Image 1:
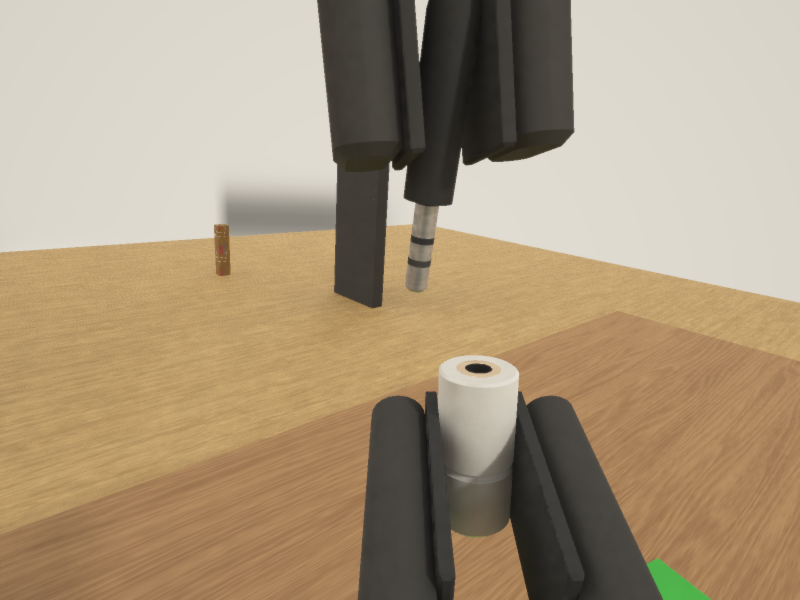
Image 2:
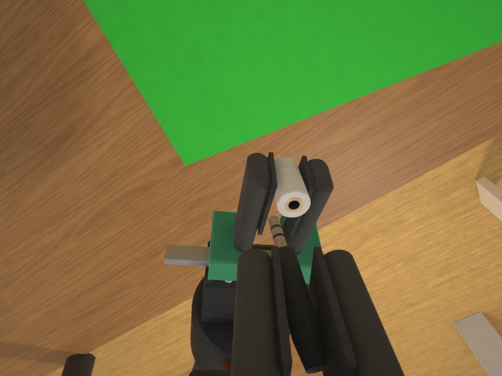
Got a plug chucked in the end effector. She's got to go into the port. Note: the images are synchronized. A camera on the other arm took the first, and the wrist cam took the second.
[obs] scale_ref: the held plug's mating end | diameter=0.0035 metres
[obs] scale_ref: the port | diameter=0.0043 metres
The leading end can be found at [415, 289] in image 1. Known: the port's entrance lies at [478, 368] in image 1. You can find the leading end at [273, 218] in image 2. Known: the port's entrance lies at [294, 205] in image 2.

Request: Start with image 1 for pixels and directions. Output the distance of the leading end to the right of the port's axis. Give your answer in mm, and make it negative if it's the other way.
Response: -10
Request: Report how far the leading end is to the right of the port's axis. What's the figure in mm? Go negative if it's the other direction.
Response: -10
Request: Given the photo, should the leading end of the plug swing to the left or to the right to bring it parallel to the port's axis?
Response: Right
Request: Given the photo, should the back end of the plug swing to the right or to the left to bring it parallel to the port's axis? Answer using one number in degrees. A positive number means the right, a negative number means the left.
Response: -8
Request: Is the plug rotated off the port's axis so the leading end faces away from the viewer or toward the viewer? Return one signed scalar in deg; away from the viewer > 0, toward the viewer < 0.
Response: 7
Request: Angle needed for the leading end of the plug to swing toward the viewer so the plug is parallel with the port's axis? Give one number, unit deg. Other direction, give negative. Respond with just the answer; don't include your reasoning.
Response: 7
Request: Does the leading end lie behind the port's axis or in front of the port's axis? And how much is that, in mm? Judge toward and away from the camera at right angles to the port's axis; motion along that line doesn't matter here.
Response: Behind, 2 mm
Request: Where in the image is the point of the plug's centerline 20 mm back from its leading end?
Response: [433, 157]
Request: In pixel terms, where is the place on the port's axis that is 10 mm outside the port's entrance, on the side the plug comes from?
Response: [481, 306]
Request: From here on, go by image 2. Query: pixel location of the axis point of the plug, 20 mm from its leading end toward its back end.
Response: [288, 271]
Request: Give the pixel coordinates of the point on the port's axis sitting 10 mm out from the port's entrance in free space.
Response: [299, 222]
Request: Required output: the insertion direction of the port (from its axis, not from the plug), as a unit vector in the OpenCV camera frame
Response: [-0.06, -0.56, 0.83]
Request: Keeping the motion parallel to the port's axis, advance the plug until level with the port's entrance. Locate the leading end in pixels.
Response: [268, 196]
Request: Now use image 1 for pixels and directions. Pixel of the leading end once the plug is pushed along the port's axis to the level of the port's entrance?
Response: [414, 361]
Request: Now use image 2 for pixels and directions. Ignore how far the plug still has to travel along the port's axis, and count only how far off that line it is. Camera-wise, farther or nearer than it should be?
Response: Nearer
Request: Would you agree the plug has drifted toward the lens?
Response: Yes
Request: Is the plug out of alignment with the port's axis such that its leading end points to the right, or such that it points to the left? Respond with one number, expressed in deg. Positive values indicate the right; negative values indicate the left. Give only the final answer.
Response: -3
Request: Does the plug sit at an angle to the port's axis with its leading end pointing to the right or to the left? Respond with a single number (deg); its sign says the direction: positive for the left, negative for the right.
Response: 3
